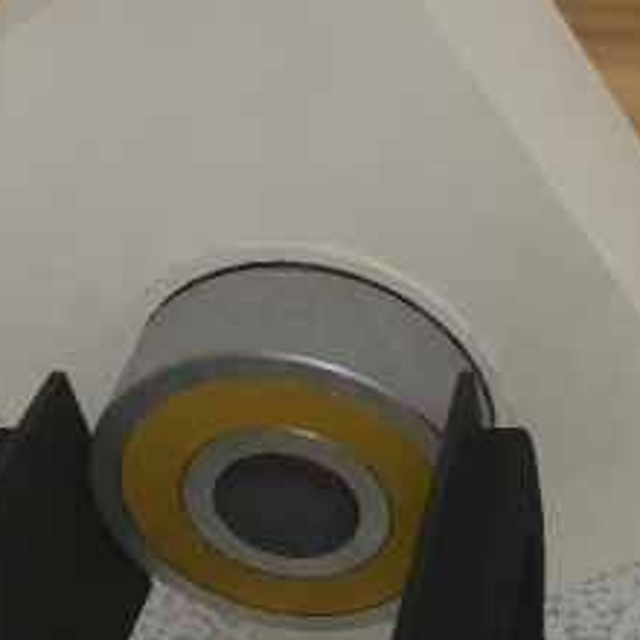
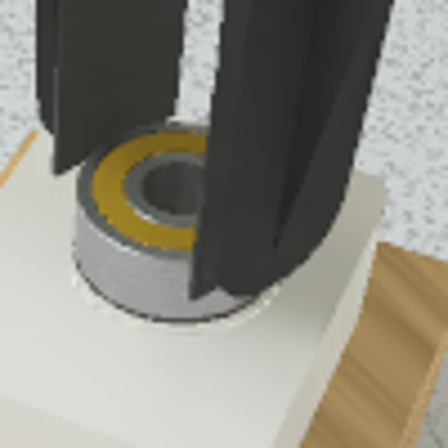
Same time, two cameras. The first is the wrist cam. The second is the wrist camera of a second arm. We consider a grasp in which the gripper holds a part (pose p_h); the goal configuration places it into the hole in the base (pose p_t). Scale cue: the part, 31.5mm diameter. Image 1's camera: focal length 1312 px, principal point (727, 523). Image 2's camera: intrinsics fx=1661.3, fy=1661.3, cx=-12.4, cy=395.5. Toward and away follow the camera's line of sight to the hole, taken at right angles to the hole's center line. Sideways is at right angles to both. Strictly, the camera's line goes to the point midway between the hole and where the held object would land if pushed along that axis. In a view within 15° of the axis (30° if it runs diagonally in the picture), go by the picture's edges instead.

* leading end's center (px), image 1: (314, 418)
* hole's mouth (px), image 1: (318, 415)
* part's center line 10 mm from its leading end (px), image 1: (291, 493)
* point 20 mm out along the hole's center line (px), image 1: (260, 571)
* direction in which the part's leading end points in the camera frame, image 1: [-0.04, -0.68, 0.73]
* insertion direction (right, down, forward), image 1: [0.00, -0.68, 0.73]
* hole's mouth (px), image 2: (175, 247)
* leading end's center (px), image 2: (175, 245)
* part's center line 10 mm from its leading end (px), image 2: (179, 197)
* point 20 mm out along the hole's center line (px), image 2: (186, 151)
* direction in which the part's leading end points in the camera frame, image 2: [0.02, 0.66, 0.75]
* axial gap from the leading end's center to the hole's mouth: 1 mm
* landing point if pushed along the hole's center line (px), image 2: (175, 248)
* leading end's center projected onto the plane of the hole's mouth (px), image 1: (316, 413)

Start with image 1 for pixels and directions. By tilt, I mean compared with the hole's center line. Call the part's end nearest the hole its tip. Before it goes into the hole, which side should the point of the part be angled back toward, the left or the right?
It should be angled back toward the right.

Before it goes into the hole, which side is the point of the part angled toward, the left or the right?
It's angled toward the left.
